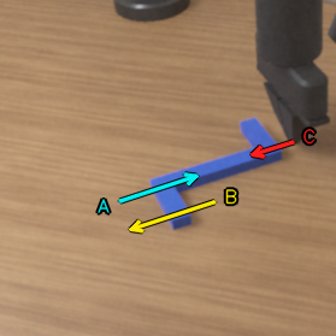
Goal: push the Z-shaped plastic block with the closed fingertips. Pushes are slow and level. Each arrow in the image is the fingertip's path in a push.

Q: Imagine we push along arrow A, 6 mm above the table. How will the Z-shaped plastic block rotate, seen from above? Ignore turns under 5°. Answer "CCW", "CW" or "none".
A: none
